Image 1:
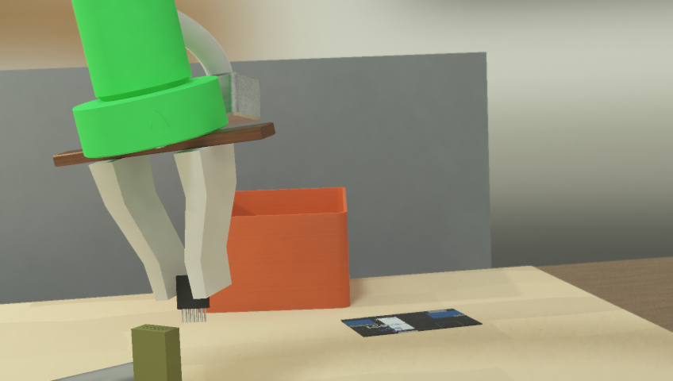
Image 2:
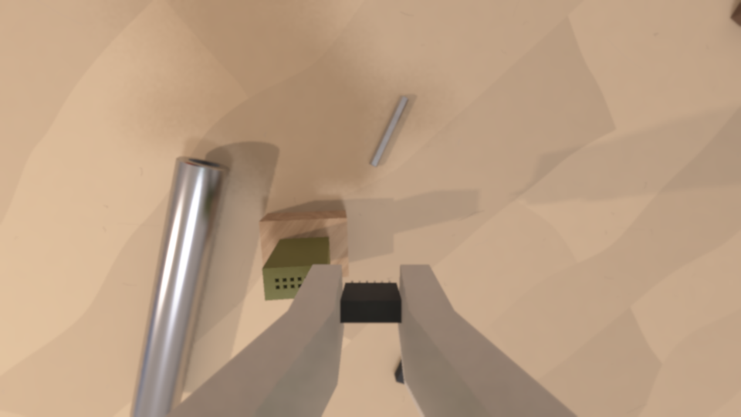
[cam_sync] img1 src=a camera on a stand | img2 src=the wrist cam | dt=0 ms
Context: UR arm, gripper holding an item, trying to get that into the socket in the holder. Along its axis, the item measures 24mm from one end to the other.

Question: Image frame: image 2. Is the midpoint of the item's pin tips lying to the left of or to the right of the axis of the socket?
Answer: Right
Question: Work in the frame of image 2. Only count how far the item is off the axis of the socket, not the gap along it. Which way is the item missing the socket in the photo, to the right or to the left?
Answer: It's missing it to the right.
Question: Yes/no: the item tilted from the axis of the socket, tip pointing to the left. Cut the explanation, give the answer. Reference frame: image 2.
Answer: No
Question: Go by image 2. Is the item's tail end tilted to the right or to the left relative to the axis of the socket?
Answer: Left
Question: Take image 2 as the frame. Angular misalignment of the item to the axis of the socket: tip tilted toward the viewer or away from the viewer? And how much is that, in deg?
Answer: 9° away
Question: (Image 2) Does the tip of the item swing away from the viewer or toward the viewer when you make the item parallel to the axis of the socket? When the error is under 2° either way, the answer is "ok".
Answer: Toward
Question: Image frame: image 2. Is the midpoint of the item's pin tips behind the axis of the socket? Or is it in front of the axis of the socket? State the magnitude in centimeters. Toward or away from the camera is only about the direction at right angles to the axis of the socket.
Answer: 0.1 cm in front
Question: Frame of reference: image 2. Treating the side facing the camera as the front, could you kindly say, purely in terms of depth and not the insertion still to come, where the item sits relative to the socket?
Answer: In front of it
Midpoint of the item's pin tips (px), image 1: [193, 322]
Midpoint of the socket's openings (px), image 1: [155, 328]
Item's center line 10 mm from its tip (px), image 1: [193, 302]
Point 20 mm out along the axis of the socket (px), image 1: [153, 290]
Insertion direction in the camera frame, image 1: [0.04, 0.99, 0.11]
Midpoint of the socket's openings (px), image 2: [296, 282]
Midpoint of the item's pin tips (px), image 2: [370, 285]
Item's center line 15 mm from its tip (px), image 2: [370, 300]
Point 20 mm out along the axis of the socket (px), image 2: [287, 313]
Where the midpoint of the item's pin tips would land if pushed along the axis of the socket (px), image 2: [369, 278]
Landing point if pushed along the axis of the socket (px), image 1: [194, 332]
